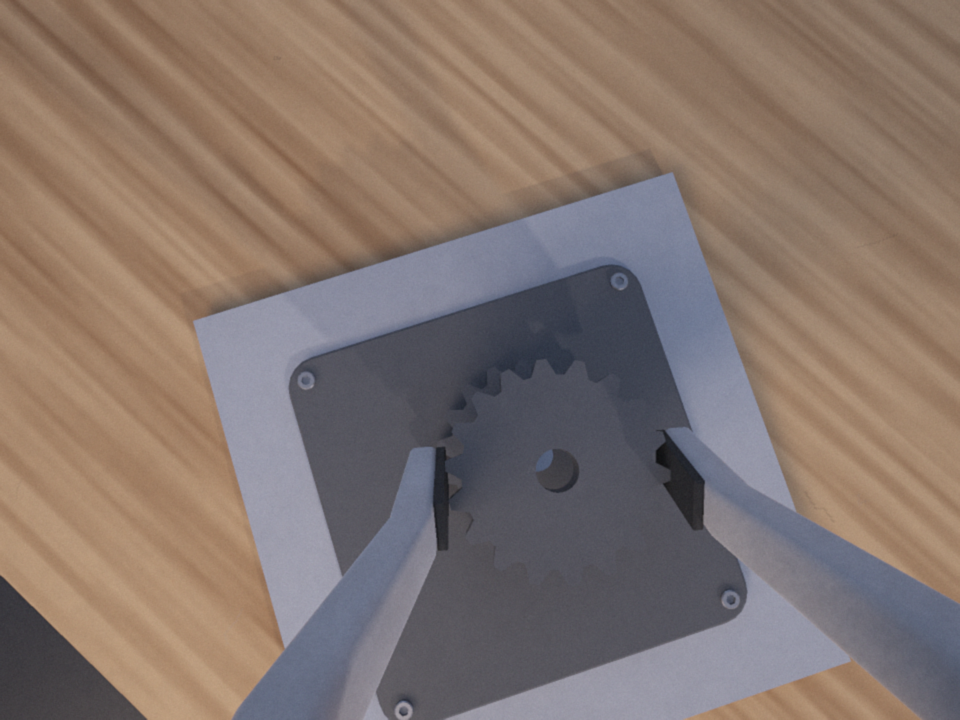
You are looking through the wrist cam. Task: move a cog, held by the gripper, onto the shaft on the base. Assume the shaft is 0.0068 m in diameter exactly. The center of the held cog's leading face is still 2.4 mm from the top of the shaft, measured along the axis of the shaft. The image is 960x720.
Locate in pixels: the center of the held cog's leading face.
(553, 468)
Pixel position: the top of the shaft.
(537, 455)
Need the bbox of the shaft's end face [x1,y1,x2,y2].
[521, 439, 552, 471]
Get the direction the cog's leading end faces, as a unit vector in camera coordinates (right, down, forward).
[0.00, 0.11, 0.99]
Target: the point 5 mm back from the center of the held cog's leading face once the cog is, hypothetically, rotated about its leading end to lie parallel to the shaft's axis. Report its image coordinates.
(555, 469)
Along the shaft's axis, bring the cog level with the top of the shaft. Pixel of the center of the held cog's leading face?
(551, 467)
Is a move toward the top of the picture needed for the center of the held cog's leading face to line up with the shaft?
yes
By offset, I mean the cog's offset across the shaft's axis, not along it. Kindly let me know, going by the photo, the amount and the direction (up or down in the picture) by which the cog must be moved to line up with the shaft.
Up, 2.6 mm
